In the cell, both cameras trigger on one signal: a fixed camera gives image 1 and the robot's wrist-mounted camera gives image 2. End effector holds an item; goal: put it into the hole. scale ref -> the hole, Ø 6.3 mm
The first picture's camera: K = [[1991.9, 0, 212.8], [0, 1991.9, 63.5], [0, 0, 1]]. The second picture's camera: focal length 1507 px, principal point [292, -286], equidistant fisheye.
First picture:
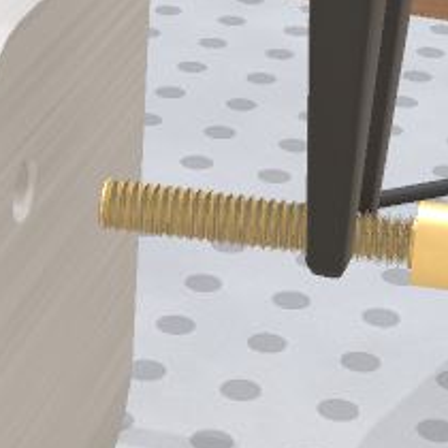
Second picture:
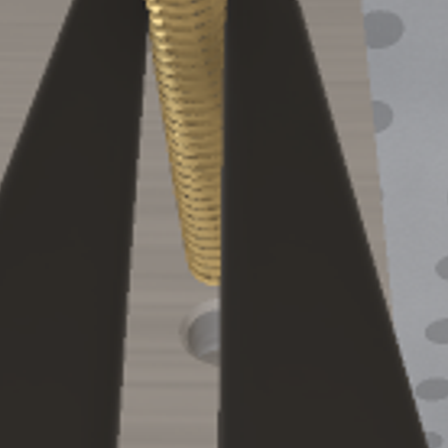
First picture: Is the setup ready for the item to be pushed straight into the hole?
Not yet. Swing the item's tail end 2° toward the bottom of the picture and 4° toward the viewer, pivoting on its leading end. Then slide it straight in.
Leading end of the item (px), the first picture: [104, 203]
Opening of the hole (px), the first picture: [24, 189]
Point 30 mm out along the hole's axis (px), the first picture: [283, 232]
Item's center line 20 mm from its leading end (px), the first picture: [281, 225]
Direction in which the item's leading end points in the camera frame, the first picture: [-0.98, -0.11, 0.15]
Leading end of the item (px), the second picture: [222, 261]
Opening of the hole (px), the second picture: [223, 331]
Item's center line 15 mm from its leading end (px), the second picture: [204, 134]
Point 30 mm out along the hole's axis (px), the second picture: [215, 80]
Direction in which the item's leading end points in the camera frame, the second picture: [0.07, 0.88, 0.47]
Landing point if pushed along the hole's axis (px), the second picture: [224, 331]
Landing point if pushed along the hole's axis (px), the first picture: [24, 189]
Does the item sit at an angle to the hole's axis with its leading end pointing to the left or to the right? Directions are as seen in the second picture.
Right
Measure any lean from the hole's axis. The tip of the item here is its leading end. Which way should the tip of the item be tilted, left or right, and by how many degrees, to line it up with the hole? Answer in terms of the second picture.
Left, 4 degrees
